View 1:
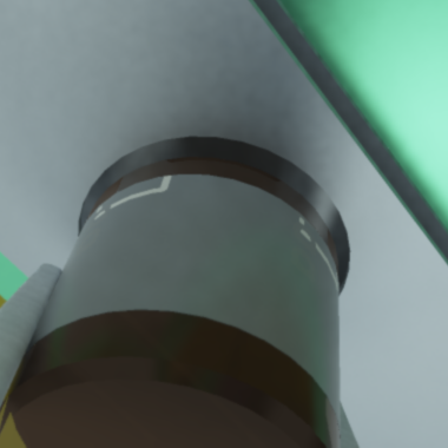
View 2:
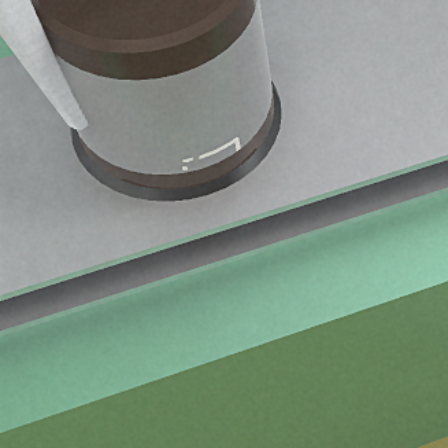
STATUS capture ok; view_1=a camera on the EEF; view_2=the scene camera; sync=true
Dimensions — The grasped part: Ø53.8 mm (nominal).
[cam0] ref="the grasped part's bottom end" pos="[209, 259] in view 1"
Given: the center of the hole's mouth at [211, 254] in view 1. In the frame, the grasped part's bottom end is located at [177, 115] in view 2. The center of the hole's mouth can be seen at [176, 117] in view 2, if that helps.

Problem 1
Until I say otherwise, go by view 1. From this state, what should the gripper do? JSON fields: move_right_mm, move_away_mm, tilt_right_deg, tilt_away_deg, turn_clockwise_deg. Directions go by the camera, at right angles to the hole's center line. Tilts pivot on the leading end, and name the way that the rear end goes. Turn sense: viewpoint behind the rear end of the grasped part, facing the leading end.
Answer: {"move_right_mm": 0.2, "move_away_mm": -0.6, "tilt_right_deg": 0, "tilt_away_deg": 0, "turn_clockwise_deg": 0}
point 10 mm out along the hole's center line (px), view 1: [204, 286]
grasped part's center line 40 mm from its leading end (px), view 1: [175, 416]
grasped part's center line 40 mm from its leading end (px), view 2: [149, 7]
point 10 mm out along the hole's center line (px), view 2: [170, 92]
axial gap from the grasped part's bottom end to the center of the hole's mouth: 1 mm
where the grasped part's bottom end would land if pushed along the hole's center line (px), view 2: [178, 118]
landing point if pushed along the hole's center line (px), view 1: [210, 256]
